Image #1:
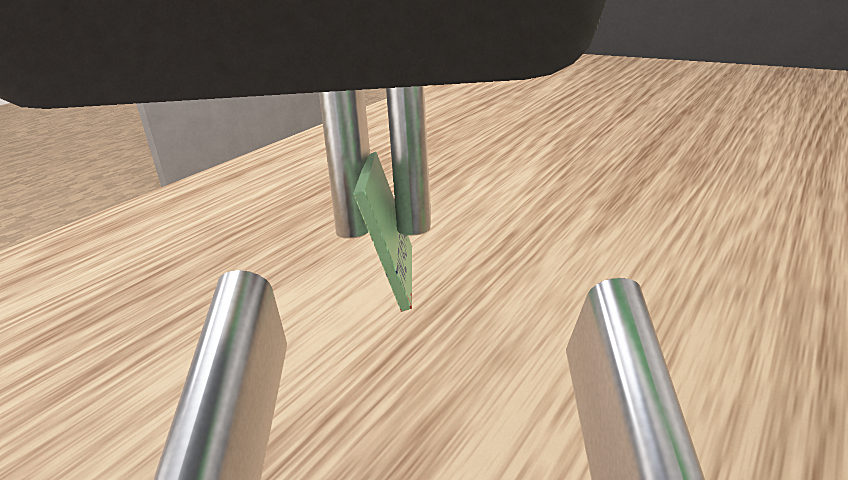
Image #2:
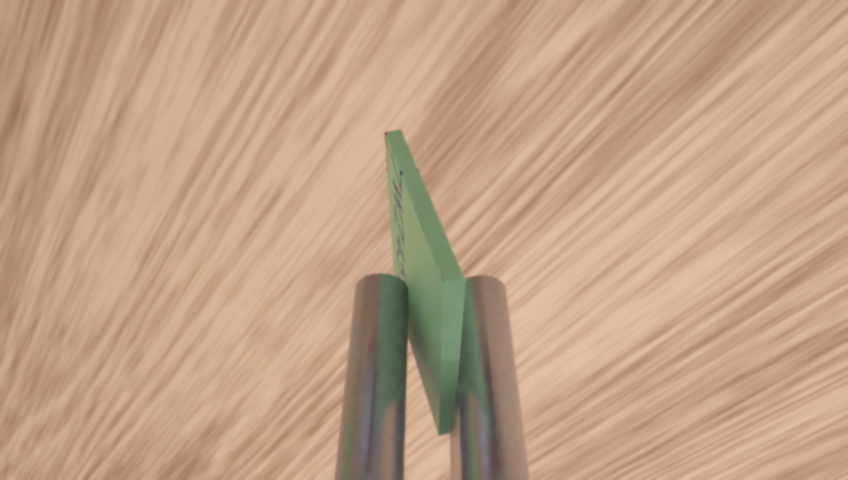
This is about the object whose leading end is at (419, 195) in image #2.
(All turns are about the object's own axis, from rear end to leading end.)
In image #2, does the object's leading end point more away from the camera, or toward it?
toward
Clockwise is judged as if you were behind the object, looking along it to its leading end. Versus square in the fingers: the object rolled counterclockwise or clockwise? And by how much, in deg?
16° clockwise
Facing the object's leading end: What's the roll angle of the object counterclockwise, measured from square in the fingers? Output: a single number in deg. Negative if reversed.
16
